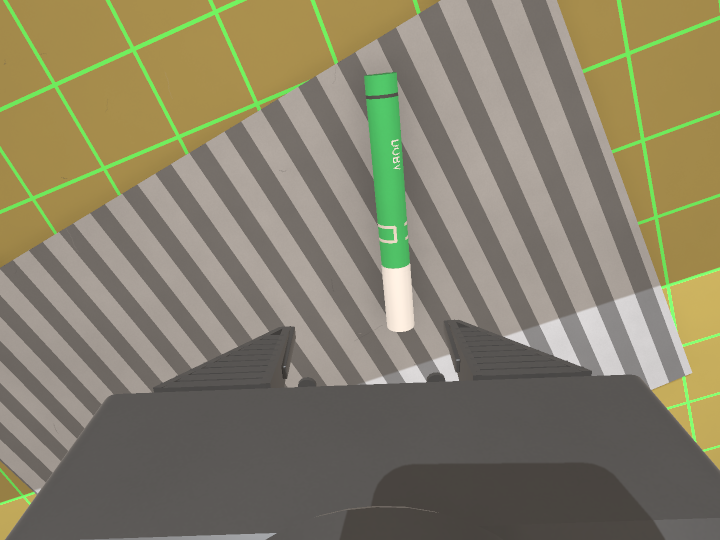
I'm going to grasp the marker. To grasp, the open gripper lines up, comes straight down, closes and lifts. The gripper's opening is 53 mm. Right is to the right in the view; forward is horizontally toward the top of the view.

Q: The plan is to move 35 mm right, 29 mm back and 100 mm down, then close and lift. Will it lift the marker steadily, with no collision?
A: No.
